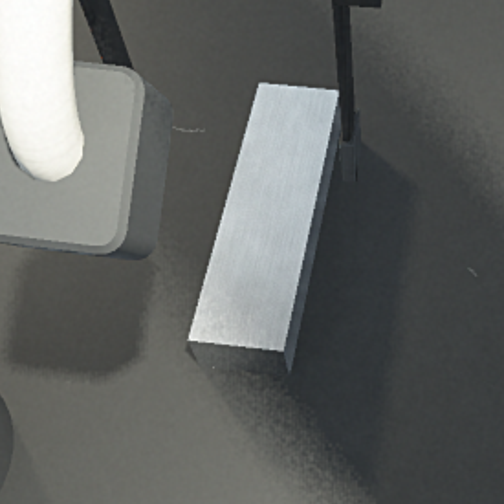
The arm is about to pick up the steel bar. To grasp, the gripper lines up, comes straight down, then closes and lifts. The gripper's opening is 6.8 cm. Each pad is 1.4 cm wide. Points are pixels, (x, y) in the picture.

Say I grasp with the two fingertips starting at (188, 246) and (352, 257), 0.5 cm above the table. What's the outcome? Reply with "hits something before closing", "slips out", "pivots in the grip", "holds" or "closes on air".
holds
